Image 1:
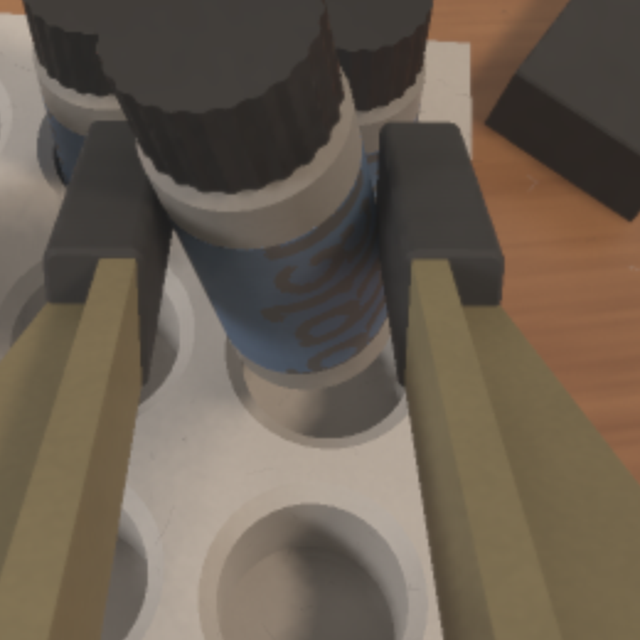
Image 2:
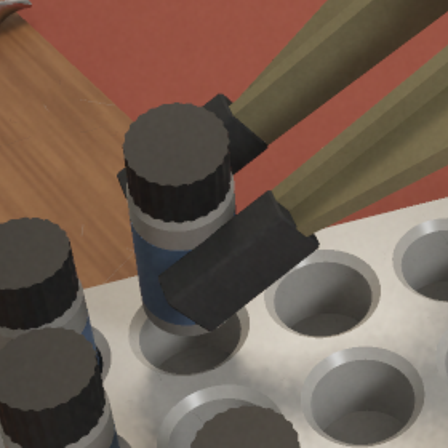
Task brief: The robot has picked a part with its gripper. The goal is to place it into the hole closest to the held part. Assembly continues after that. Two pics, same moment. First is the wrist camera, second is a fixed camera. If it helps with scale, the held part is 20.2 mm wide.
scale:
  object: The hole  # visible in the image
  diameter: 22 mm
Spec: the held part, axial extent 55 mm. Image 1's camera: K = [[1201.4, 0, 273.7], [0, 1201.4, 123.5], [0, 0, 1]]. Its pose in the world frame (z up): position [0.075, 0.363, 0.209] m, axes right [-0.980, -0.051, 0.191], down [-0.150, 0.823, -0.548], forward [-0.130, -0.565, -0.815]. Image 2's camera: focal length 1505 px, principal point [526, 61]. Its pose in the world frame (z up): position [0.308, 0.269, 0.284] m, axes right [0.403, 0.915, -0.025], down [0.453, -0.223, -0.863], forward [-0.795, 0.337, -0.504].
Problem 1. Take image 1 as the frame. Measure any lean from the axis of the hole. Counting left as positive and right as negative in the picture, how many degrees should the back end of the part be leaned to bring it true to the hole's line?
-11°
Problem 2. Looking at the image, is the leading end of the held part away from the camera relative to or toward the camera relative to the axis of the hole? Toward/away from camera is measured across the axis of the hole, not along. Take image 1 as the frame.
toward
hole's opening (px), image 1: [327, 349]
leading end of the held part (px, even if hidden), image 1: [313, 316]
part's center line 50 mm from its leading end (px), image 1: [222, 58]
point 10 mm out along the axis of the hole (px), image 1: [330, 314]
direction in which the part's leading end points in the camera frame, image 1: [0.18, 0.57, 0.80]
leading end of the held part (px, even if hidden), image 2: [191, 298]
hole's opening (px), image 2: [189, 328]
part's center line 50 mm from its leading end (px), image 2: [177, 160]
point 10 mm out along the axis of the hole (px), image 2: [184, 297]
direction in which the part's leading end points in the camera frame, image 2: [-0.12, 0.64, 0.76]
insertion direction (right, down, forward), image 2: [-0.05, 0.76, 0.65]
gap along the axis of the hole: 11.5 mm
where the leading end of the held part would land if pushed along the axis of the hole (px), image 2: [196, 333]
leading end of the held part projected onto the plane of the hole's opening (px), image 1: [310, 356]
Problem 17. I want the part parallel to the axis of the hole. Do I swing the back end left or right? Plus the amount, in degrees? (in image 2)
left, 1°
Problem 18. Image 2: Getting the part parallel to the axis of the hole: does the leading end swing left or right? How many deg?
right, 1°
